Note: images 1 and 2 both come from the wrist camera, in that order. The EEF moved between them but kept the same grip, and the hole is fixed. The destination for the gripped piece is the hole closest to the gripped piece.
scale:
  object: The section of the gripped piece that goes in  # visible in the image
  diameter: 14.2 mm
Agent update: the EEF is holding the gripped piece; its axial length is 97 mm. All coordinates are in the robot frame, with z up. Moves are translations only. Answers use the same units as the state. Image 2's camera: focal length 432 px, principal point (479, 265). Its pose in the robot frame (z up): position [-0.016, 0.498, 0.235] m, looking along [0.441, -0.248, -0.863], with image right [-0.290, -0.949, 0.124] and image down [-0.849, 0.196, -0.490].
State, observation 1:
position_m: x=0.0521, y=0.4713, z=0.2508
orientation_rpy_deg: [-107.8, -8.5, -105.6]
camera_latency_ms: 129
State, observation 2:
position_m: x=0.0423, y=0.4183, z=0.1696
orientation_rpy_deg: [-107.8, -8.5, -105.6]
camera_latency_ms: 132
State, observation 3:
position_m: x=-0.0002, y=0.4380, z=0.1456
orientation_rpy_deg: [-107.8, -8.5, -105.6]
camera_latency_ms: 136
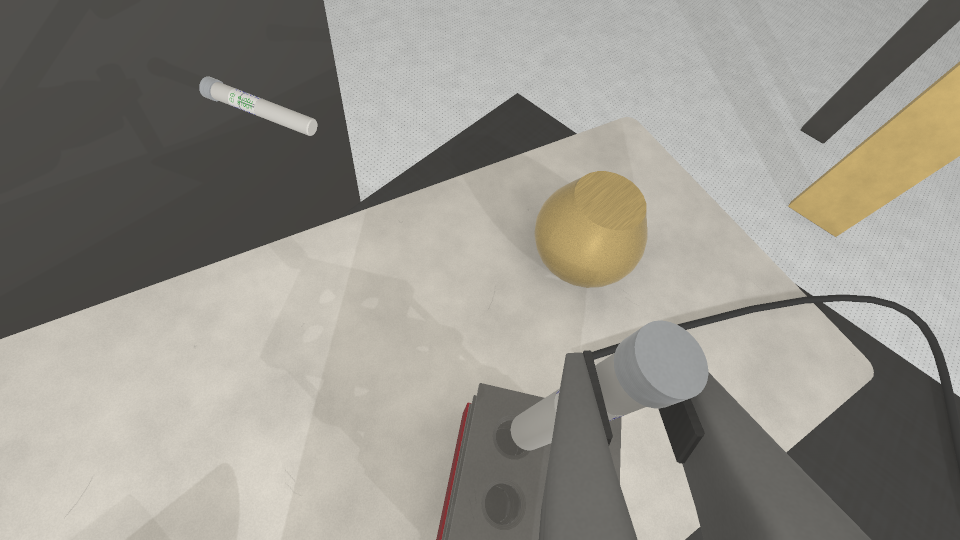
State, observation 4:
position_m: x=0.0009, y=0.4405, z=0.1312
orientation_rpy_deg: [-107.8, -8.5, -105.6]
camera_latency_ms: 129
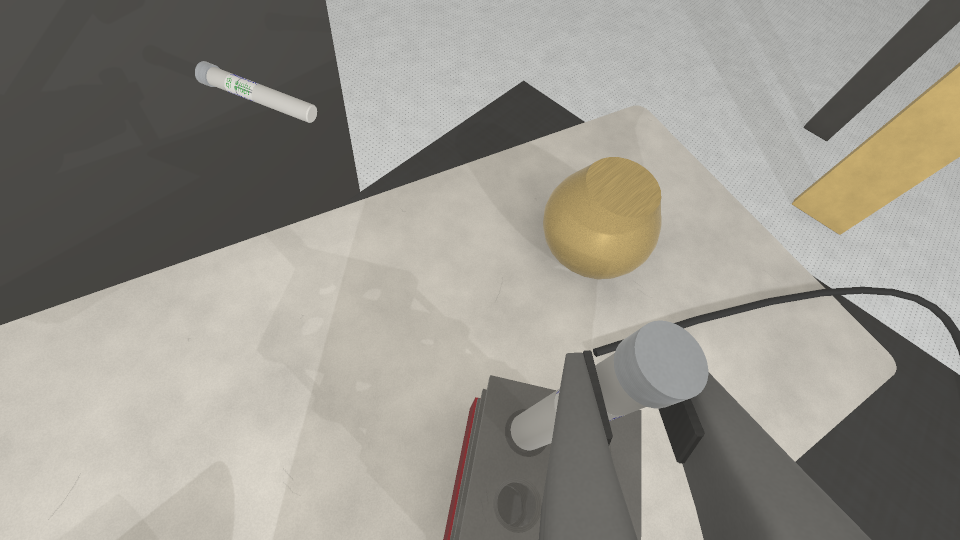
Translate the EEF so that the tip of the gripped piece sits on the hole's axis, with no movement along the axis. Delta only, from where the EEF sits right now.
x=-0.0002, y=-0.0002, z=0.0000
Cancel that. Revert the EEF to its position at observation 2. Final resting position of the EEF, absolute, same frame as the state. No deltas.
x=0.0423, y=0.4183, z=0.1696
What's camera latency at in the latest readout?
129 ms
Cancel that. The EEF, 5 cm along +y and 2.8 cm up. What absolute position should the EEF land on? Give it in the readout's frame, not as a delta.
x=0.0009, y=0.4905, z=0.1592
